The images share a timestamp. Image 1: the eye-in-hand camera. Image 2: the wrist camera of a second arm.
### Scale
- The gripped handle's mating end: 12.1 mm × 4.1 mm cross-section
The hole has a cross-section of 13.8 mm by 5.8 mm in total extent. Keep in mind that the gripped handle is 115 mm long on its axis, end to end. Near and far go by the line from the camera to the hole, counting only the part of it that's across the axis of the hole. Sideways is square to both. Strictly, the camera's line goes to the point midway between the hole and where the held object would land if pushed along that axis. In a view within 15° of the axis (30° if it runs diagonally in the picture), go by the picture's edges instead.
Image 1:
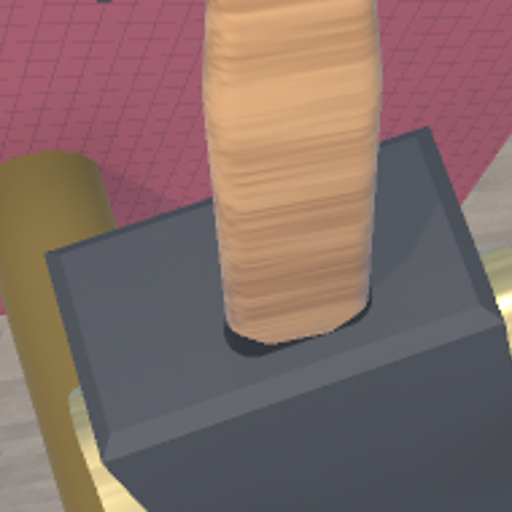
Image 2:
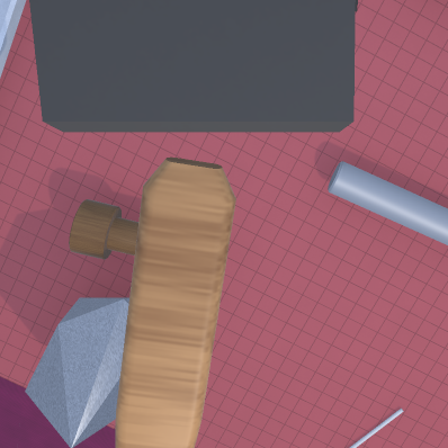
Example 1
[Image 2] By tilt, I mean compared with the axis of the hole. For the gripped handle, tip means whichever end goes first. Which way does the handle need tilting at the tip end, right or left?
Left
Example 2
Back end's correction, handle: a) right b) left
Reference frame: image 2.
a
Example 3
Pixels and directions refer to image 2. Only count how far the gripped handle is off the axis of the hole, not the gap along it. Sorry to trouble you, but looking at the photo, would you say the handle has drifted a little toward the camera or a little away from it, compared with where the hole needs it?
toward
